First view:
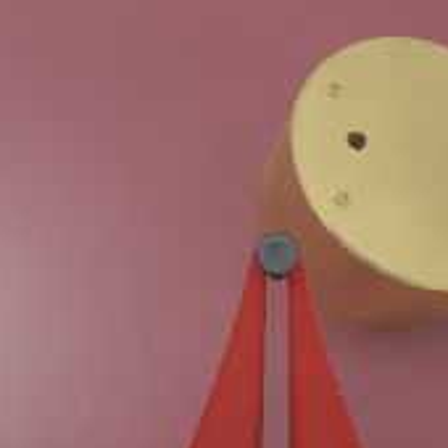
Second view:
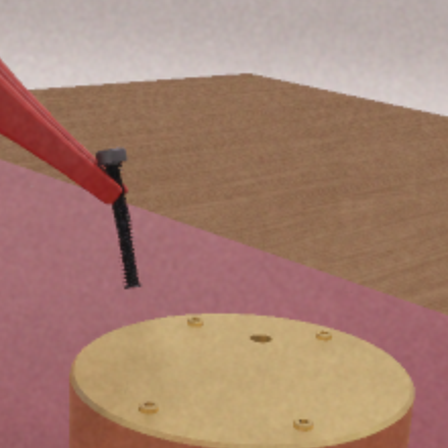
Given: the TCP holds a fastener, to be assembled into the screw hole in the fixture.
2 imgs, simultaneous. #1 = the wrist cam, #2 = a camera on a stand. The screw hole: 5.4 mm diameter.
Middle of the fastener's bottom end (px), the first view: [277, 269]
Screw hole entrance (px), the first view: [356, 140]
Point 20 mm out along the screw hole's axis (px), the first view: [383, 98]
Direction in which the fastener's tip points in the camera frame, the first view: [0.01, 0.20, 0.98]
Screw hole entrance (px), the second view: [261, 338]
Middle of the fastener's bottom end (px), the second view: [133, 287]
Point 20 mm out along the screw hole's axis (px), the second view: [266, 257]
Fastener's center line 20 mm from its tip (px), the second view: [120, 209]
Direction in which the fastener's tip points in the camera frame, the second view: [0.15, 0.98, 0.12]
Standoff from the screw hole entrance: 1.8 mm
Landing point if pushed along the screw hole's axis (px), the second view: [133, 294]
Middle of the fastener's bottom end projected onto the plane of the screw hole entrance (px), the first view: [275, 272]
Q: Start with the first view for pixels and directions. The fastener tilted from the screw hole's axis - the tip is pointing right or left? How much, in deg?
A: Right, 12°
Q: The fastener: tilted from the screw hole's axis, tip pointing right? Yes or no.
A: Yes
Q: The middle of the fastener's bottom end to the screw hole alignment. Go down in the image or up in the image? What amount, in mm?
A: Up, 36.5 mm
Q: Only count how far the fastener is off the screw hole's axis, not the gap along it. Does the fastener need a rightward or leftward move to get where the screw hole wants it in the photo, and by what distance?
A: Rightward, 21.1 mm
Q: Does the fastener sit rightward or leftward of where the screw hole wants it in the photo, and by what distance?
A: Leftward, 21.1 mm
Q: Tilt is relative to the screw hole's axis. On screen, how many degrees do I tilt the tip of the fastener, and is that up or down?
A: 14°, down
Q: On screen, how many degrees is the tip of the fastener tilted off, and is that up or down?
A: 14°, up
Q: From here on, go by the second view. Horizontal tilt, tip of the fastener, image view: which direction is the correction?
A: Left
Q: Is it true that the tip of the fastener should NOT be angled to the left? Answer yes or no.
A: no
